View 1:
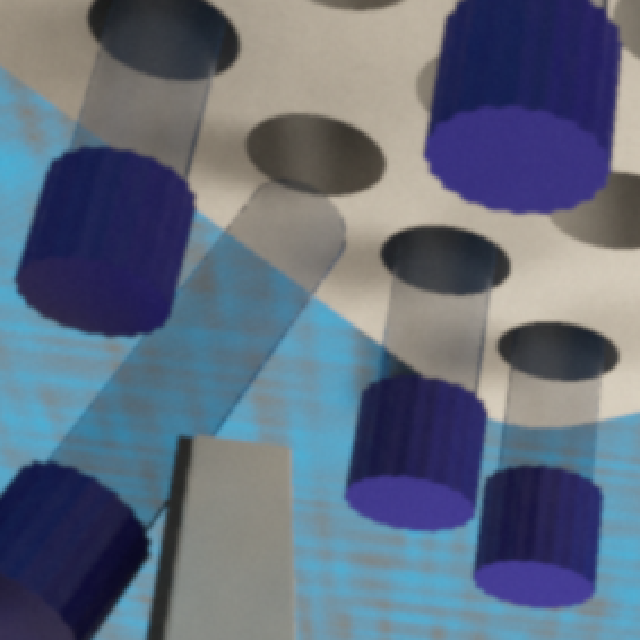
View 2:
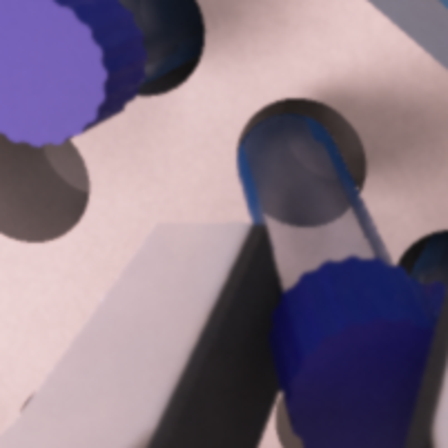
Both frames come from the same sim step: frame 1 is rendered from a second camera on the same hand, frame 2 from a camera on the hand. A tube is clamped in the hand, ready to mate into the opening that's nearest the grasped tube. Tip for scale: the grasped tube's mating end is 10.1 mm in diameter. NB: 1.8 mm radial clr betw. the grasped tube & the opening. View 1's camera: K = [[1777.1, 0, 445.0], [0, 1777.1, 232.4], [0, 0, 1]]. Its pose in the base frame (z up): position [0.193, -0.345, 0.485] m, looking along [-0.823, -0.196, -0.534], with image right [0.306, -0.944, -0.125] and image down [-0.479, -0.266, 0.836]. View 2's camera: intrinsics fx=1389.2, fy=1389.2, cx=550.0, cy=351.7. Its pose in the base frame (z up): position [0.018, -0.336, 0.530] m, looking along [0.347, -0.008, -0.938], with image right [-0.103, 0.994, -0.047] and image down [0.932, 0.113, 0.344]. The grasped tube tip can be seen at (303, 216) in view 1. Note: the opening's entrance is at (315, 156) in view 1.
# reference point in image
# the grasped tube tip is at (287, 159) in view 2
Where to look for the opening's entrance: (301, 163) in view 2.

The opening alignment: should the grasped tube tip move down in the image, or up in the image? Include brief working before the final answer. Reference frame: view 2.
Tip at (287, 159), opening at (301, 163)
Gap along the axis ≈ 5.9 mm
Pushed straight in, it lands at (299, 147)
Its miss has a component of 16.4 px up in the image
Scale that way ≈ 9.56 px/mm
Offset = 16.4 / 9.56 = 1.7 mm
Answer: Down
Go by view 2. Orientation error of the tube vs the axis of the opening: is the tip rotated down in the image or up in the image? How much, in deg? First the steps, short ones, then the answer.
Tip at (287, 159)
30 mm back along its center line: (335, 286)
If it were straight, that would be at (202, 240)
The difference has a component of 51.1 px down in the image
At about 12.02 px/mm, that's 51.1 / 12.02 = 4.3 mm
Its back end leans asin(4.3 / 30) = 8° that way, so its tip points up in the image
Answer: Up, 8°
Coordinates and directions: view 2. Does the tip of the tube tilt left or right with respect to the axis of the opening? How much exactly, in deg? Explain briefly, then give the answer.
Tip at (287, 159)
30 mm back along its center line: (335, 286)
If it were straight, that would be at (202, 240)
The difference has a component of 123.7 px right
At about 12.36 px/mm, that's 123.7 / 12.36 = 10.0 mm
Its back end leans asin(10.0 / 30) = 19° that way, so its tip points left
Answer: Left, 19°
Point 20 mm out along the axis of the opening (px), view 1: (279, 337)
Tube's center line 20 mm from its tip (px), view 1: (197, 360)
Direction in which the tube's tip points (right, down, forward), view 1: [0.41, -0.64, 0.65]
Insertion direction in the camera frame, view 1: [0.13, -0.84, 0.53]
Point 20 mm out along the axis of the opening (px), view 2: (253, 211)
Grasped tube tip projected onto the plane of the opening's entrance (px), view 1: (313, 165)
